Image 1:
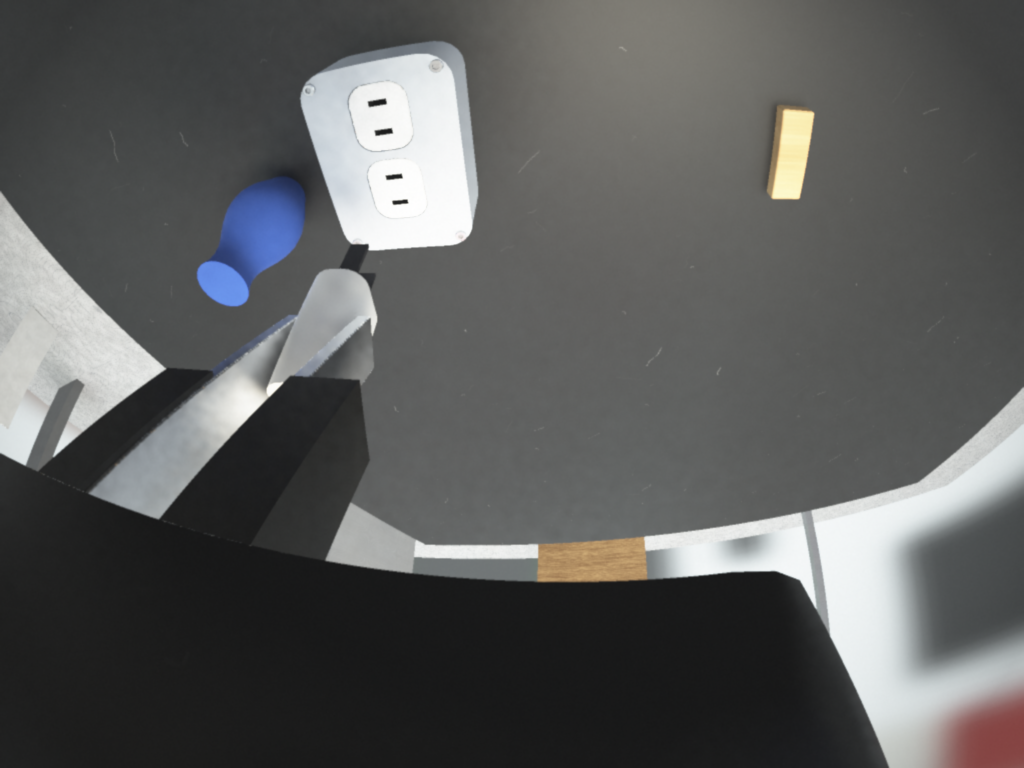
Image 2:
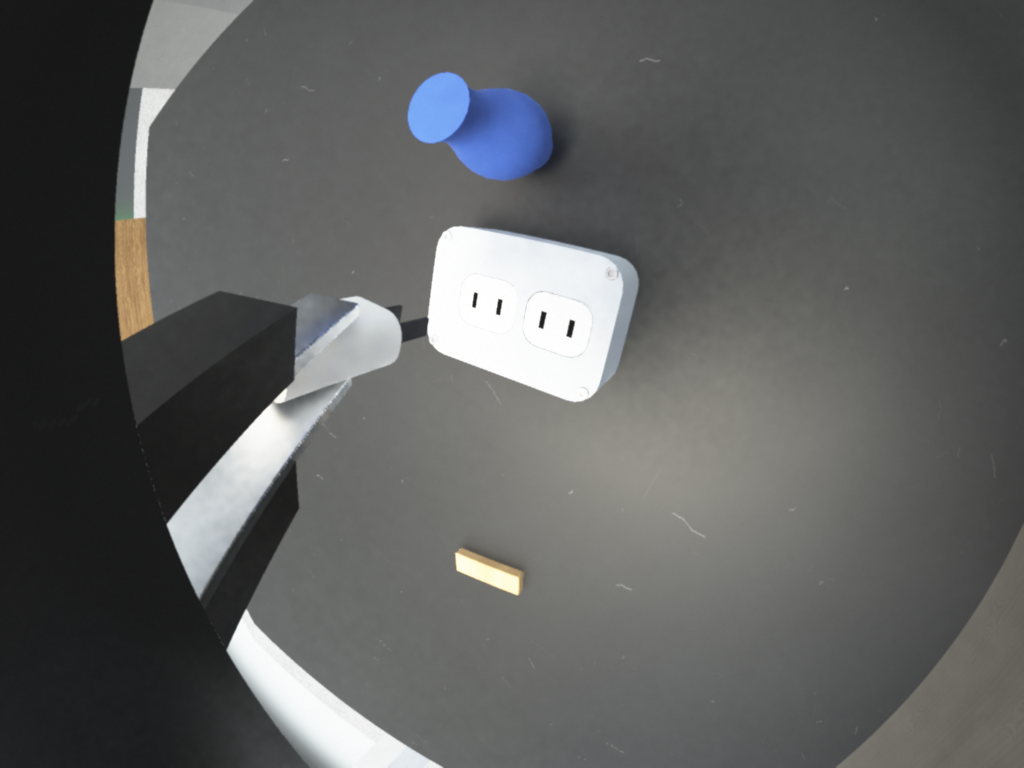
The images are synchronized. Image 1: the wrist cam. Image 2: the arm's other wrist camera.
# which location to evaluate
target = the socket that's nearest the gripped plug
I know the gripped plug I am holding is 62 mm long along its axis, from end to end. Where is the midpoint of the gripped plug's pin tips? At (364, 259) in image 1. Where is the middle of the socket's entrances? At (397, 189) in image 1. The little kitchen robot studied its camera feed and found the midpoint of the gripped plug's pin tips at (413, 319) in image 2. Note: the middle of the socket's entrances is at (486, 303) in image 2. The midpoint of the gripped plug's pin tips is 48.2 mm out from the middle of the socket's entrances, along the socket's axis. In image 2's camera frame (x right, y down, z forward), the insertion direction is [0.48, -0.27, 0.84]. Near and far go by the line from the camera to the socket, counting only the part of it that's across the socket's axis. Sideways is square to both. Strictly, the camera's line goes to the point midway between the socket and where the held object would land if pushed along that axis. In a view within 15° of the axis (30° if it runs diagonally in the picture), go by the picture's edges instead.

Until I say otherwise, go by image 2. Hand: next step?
Roll the gripped plug 6° anticlockwise, as seen from its tail end. Then guide it straight in.
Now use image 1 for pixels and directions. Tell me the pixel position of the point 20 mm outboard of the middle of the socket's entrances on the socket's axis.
(384, 214)
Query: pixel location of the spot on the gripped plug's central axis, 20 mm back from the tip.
(346, 301)
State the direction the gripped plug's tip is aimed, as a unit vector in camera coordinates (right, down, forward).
[0.03, -0.82, 0.57]
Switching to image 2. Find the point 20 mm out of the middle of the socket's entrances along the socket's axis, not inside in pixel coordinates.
(460, 309)
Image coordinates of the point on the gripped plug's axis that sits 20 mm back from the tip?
(370, 329)
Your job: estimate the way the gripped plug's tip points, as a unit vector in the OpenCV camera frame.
[0.48, -0.27, 0.84]
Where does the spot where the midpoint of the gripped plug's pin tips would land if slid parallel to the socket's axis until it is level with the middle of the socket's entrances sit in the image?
(487, 303)
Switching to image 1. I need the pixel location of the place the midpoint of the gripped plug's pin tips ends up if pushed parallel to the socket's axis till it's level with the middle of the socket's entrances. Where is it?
(397, 189)
